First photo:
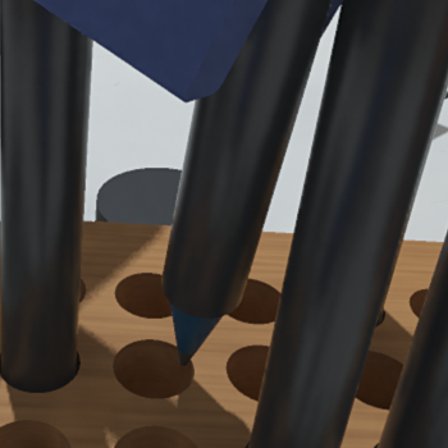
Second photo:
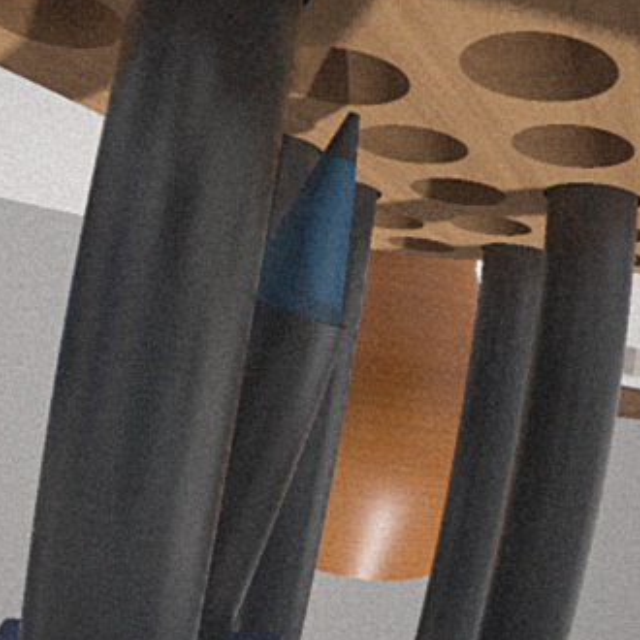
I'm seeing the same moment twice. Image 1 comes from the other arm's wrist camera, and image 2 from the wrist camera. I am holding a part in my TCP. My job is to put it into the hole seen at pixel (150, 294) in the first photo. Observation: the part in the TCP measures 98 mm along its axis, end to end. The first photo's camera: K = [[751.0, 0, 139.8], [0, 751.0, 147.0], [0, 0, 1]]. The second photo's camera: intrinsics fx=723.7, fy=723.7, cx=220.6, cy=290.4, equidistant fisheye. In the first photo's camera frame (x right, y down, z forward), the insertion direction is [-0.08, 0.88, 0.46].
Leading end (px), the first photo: (183, 362)
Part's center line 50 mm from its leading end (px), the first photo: (248, 97)
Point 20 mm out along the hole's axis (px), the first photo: (161, 195)
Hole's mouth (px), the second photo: (539, 69)
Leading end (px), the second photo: (354, 113)
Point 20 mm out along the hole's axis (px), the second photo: (517, 334)
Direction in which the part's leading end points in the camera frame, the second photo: [0.33, -0.94, -0.07]
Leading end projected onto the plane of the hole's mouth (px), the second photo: (356, 97)
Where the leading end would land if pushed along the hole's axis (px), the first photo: (182, 370)

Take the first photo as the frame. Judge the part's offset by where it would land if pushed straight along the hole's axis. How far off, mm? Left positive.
-6.5 mm

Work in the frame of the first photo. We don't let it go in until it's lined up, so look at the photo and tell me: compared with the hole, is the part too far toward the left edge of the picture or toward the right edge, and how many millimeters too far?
Toward the right edge, 6.5 mm

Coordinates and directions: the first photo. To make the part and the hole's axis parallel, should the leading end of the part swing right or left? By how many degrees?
Right, 3 deg

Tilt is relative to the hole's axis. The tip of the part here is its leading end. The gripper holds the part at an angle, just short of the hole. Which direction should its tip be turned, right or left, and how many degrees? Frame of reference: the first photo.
Right, 3 degrees

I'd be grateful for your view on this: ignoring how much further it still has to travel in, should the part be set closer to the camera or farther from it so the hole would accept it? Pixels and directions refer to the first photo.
farther

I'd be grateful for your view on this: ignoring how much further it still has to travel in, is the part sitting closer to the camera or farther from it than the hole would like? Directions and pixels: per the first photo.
closer

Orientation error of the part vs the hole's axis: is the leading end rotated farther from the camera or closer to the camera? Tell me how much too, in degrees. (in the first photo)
Farther, 12 deg

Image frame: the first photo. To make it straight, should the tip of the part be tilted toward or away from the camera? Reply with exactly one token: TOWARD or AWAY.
TOWARD

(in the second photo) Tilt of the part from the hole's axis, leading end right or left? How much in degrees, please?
Right, 11 deg

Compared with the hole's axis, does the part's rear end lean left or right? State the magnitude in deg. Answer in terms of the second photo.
Left, 11 deg
